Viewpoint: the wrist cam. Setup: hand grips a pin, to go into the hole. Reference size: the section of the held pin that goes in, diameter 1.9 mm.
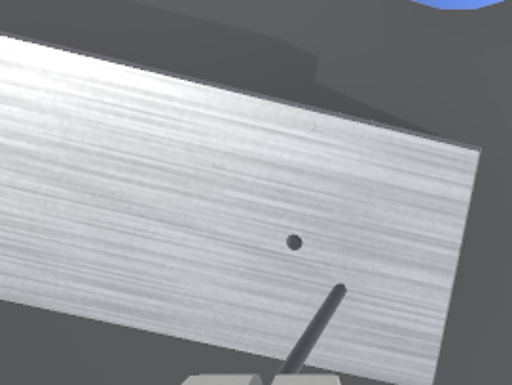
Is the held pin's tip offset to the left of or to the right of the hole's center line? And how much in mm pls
6.8 mm right

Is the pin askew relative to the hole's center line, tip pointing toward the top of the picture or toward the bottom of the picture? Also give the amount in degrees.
1° up

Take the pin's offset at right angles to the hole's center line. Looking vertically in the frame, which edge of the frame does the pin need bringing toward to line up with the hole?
The top edge

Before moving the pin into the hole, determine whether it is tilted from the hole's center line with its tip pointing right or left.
left

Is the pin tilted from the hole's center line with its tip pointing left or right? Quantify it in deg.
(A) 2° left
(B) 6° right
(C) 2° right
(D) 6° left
A
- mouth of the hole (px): (294, 242)
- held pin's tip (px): (343, 284)
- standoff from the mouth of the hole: 1.2 mm
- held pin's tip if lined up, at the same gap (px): (292, 244)
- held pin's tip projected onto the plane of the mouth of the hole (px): (345, 282)
